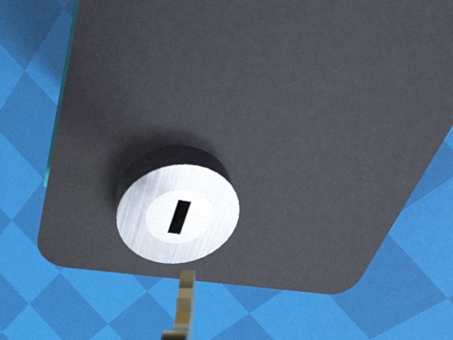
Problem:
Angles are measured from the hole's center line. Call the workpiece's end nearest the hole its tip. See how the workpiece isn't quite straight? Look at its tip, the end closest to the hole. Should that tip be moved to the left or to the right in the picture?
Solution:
Left
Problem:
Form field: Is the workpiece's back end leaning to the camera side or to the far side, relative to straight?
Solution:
The back end leans 5° to the camera side.
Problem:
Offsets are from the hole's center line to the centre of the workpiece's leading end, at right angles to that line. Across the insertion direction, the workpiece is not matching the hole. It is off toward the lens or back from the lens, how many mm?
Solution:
Back from the lens, 0.9 mm.
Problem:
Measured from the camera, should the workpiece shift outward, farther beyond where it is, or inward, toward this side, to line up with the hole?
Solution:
Inward
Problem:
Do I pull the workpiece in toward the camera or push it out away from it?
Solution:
Pull it in toward the camera, 0.9 mm.
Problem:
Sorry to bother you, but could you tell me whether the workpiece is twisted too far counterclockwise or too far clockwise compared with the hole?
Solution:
Counterclockwise
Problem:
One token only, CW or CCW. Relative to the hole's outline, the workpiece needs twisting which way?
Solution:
CW
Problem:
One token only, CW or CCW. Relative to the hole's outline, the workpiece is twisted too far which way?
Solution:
CCW
